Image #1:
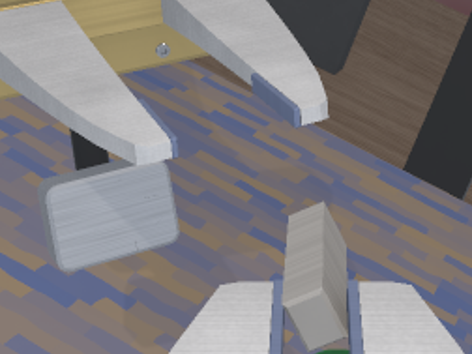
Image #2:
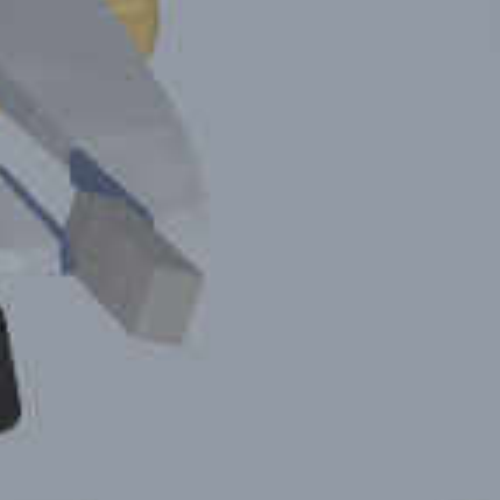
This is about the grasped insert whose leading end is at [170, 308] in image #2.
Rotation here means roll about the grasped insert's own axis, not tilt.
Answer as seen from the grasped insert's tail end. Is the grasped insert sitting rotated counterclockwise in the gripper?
Yes
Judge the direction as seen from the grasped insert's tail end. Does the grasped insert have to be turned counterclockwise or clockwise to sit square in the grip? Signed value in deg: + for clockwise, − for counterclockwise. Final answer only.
25.4
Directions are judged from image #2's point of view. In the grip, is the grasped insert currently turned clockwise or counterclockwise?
Clockwise
